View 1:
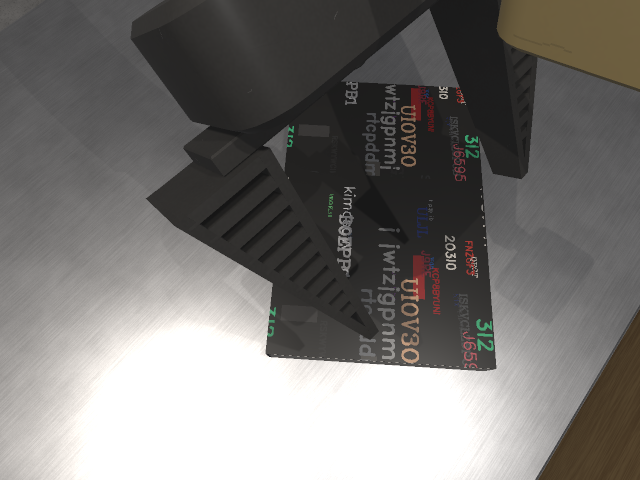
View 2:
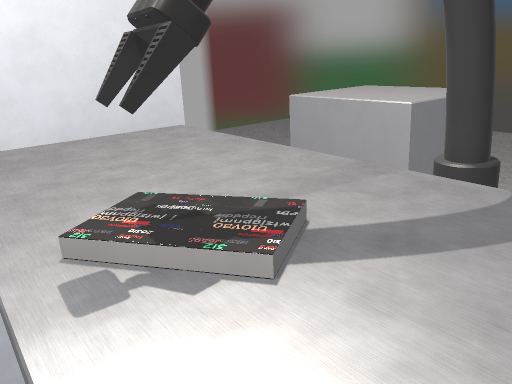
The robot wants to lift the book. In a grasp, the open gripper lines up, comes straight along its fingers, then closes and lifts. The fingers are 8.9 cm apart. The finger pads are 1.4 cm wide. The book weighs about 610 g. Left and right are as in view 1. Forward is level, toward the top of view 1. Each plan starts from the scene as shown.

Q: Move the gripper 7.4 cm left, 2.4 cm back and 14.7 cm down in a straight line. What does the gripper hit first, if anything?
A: The book

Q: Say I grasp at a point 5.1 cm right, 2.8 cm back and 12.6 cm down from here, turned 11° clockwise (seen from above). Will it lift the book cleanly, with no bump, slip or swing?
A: No.
